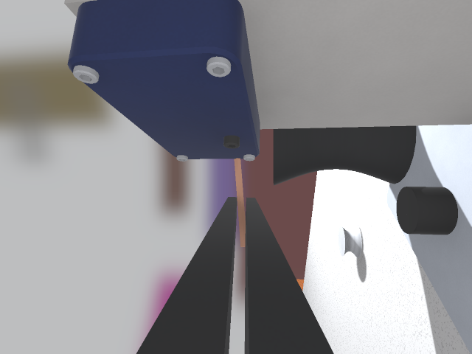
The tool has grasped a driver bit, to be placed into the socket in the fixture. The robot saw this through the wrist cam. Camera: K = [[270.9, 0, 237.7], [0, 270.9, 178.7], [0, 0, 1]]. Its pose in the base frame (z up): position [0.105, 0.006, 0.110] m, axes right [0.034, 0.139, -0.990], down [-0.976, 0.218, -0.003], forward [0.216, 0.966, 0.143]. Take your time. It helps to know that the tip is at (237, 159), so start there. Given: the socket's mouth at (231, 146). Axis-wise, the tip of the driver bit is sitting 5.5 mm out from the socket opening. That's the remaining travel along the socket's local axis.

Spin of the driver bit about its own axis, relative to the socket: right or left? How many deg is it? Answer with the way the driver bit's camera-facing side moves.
Can't tell exactly from this view: somewhere between 29° left and 35° right. I'd look again from closer, or from another side.

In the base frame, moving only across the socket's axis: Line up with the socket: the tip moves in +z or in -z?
+z

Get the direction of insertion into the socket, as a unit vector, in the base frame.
[1.00, 0.00, 0.00]

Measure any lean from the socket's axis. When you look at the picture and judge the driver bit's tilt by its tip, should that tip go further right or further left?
The tip should go further right.

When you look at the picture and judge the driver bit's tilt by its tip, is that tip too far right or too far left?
The tip is too far left.

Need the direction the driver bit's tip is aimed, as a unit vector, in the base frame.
[0.99, 0.01, 0.11]

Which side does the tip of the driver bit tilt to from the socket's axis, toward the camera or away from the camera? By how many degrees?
Away, 1°

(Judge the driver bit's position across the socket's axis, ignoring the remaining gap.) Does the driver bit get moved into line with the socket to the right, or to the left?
left

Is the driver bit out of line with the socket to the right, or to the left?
right

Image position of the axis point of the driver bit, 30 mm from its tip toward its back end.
(242, 229)

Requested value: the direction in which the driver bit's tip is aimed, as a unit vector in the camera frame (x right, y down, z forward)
[-0.07, -0.97, 0.24]

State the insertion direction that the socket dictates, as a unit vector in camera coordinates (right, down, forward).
[0.03, -0.98, 0.22]

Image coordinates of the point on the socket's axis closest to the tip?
(231, 158)

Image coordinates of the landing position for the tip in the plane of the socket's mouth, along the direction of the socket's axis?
(237, 146)

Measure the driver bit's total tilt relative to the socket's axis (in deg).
6°
